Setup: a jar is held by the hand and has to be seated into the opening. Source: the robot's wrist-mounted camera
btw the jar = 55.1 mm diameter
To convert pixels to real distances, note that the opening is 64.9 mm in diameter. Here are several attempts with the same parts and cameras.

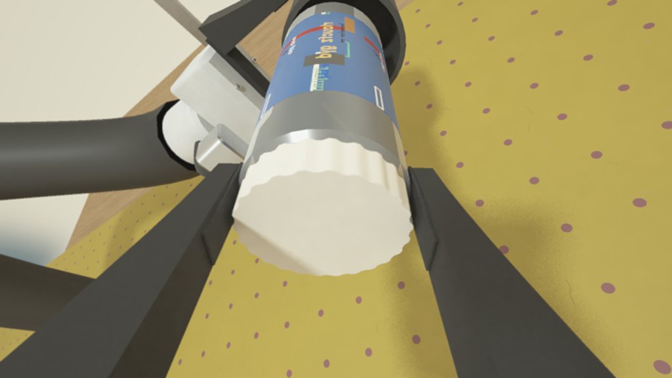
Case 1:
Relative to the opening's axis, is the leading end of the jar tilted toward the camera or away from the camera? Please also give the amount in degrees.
0.0 degrees
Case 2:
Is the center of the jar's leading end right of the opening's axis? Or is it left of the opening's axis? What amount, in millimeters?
6.0 mm left
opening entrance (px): [343, 53]

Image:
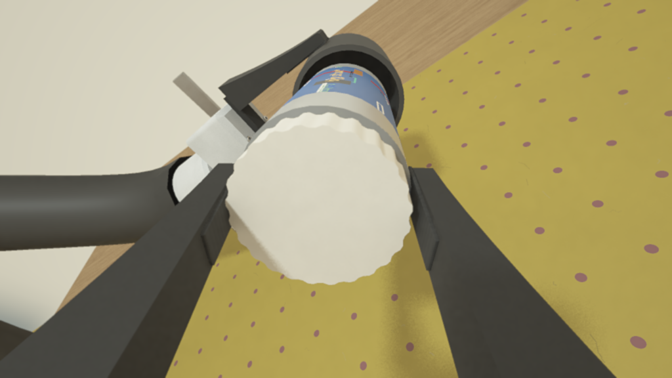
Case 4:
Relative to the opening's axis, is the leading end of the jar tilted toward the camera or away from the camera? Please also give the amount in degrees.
4.8 degrees away
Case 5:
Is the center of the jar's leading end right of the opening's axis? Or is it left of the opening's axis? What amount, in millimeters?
2.1 mm left
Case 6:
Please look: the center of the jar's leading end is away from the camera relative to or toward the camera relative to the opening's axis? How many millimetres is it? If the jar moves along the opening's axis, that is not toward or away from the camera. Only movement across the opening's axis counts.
2.0 mm away
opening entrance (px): [347, 105]

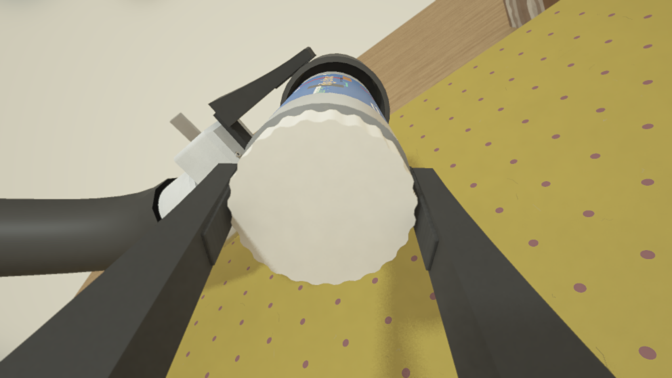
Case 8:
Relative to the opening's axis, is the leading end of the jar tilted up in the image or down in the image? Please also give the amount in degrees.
0.1 degrees down
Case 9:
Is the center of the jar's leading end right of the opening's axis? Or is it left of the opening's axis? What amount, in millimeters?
1.5 mm left
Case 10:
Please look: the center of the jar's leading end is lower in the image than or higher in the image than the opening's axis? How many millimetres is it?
0.4 mm lower
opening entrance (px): [334, 116]

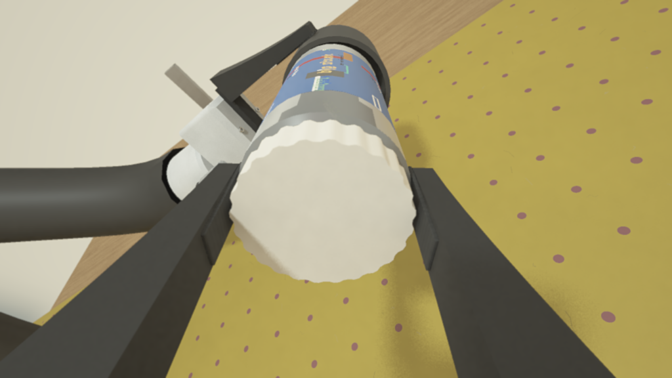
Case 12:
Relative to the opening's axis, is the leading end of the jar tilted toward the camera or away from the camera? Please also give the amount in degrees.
0.0 degrees
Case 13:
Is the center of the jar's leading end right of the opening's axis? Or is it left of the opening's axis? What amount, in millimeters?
2.4 mm left
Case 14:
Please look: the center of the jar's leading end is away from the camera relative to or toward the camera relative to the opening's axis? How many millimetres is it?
5.6 mm toward
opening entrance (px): [336, 96]

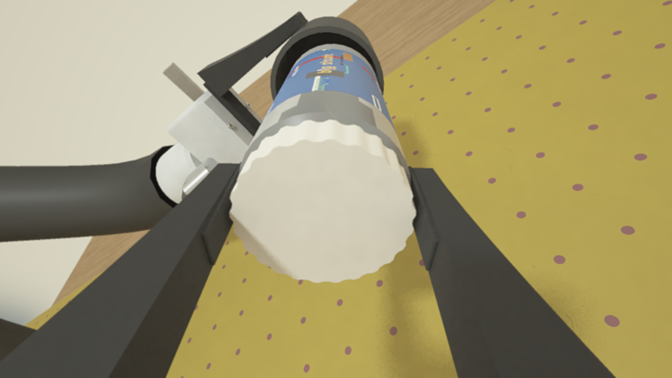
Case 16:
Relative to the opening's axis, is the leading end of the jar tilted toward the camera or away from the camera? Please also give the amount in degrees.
0.0 degrees
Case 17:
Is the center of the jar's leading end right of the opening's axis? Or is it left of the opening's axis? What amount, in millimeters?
3.5 mm right
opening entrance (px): [327, 89]

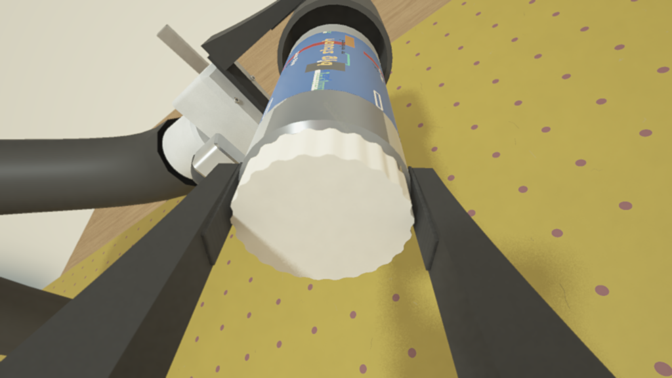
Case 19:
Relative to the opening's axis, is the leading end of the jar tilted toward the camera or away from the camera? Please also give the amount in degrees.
0.0 degrees
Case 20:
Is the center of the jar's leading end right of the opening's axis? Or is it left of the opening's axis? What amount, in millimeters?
0.2 mm left
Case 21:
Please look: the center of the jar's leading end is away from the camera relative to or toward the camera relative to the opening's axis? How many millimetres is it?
1.9 mm away
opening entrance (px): [334, 64]

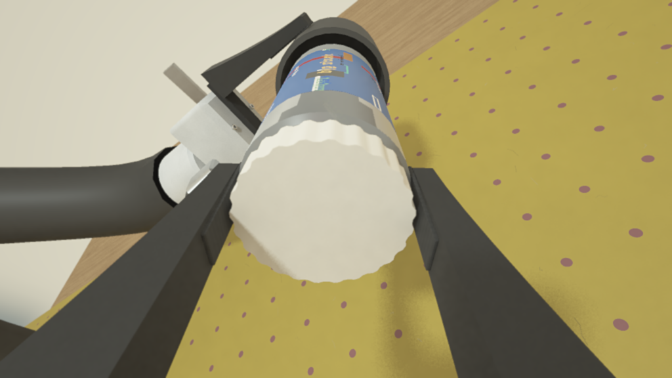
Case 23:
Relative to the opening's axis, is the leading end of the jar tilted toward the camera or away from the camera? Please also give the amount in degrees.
0.0 degrees
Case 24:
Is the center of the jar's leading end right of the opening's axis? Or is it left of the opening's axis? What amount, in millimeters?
0.0 mm
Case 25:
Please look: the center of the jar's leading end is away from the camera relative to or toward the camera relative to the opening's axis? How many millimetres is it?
0.0 mm
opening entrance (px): [332, 91]

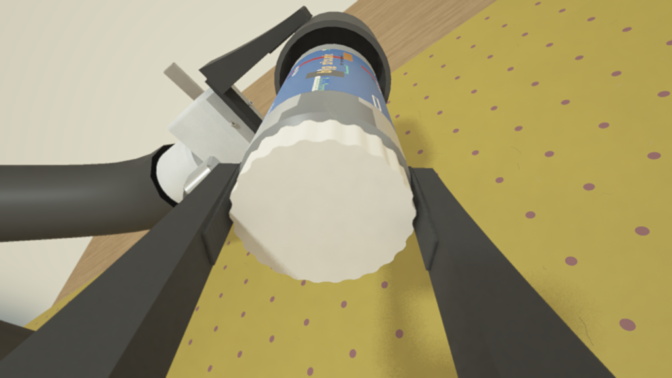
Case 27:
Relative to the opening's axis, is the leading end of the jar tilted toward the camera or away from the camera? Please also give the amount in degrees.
0.0 degrees
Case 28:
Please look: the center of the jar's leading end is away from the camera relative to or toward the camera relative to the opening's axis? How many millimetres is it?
3.6 mm away
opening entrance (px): [332, 86]
